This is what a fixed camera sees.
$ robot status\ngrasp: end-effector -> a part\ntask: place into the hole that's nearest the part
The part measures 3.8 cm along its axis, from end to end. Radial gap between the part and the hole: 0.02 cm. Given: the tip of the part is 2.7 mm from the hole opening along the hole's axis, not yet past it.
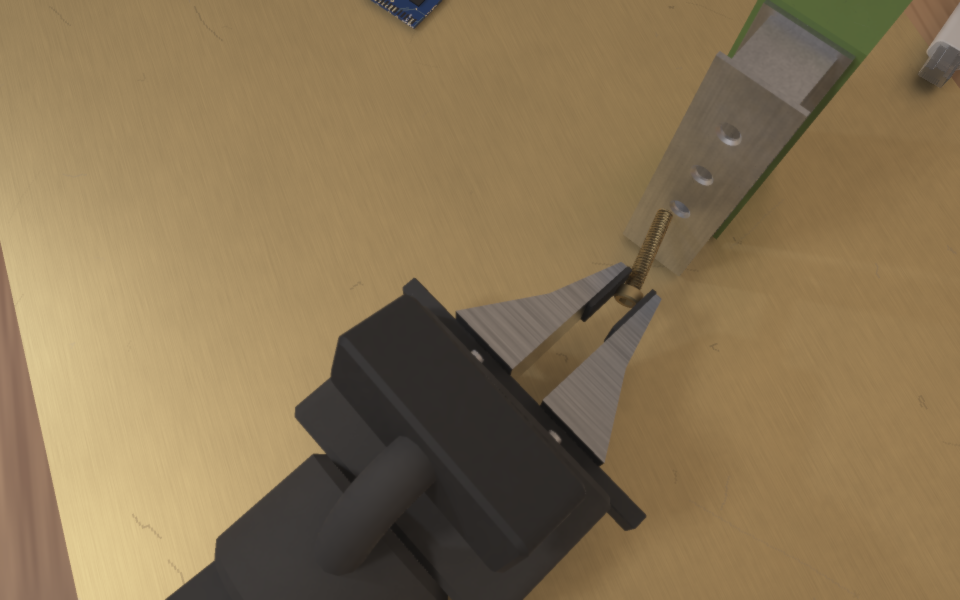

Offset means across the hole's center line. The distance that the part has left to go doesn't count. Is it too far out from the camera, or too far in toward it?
Too far out from the camera, 3.4 mm.

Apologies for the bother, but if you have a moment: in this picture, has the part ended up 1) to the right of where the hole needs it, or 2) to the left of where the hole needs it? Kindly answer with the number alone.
2

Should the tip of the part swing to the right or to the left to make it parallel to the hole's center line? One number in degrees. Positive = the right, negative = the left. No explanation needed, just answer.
14.6

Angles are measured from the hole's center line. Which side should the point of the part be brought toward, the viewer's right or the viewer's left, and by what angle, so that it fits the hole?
The viewer's right, 14.6°
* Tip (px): (665, 212)
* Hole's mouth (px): (679, 209)
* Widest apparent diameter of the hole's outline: 18 px
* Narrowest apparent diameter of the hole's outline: 10 px
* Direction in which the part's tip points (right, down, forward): [0.44, -0.85, 0.31]
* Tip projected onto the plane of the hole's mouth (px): (669, 207)
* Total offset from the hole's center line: 4.5 mm
